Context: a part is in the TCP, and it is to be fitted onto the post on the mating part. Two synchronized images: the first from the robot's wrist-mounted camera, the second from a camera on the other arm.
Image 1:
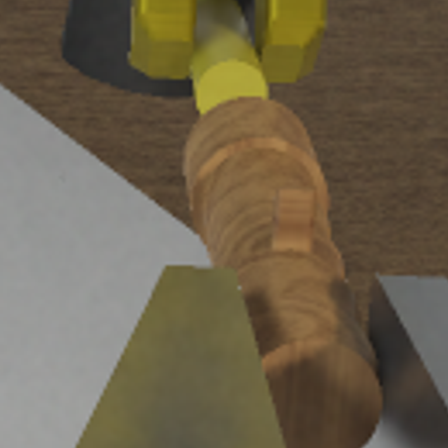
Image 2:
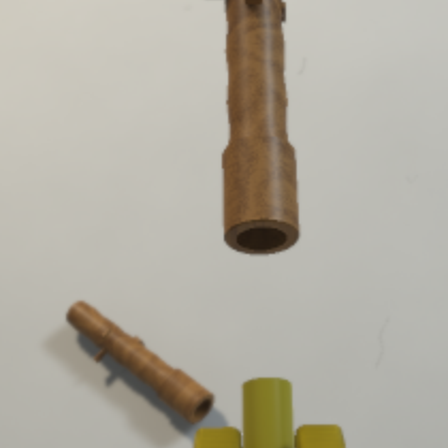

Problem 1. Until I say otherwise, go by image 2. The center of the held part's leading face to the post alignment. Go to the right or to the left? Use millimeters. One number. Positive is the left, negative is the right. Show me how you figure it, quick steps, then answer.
Leading end at x=261, y=239, post at x=266, y=385
Gap along the axis ≈ 23.4 mm
Pushed straight on, it lands at x=266, y=385
Its miss has a component of 0.0 px to the left
Scale that way ≈ 7.01 px/mm
Offset = 0.0 / 7.01 = 0.0 mm
So: 0.0
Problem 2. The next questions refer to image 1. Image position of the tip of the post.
x=231, y=95
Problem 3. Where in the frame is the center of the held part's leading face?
x=247, y=157
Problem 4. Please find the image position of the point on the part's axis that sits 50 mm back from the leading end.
x=297, y=352
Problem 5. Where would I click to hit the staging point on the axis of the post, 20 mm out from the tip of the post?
x=245, y=147
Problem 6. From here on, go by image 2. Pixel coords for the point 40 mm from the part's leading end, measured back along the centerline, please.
x=254, y=23
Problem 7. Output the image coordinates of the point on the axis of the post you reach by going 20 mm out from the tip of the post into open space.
x=262, y=259
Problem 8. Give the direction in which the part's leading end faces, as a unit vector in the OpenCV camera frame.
[0.01, 0.93, -0.36]
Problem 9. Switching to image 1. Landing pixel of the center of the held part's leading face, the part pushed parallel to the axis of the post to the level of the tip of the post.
x=231, y=95
